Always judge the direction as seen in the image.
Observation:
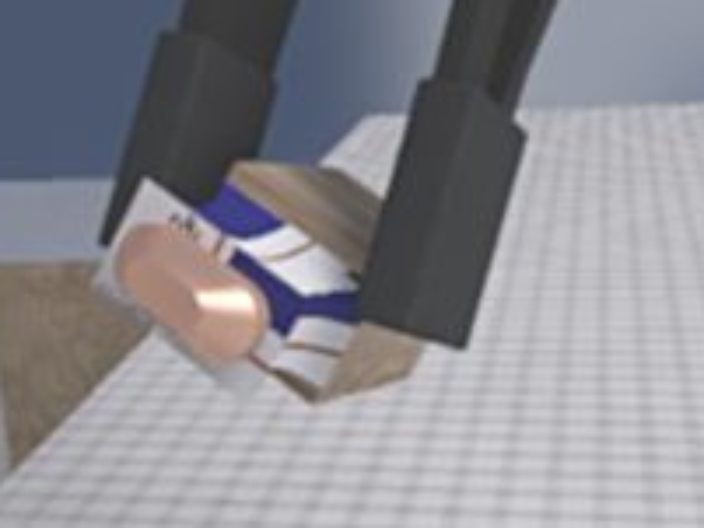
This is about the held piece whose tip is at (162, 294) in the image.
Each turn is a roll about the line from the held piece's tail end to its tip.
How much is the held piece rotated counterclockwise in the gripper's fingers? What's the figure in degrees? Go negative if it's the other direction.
-19
